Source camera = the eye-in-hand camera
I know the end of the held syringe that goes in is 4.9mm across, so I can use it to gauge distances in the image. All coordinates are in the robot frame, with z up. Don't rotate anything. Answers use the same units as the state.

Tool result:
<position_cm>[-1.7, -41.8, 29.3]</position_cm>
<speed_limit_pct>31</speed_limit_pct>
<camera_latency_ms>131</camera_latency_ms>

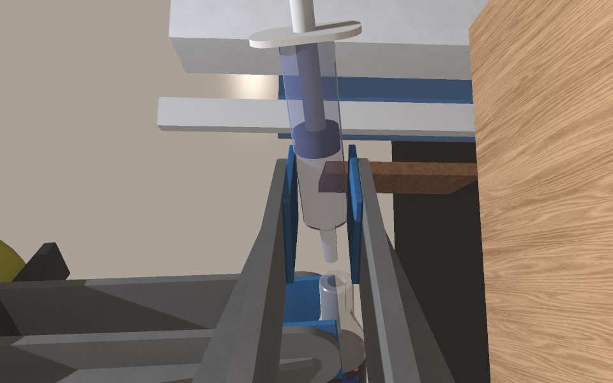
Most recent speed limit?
31%

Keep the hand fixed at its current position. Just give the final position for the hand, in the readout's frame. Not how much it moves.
[-1.7, -41.8, 29.3]
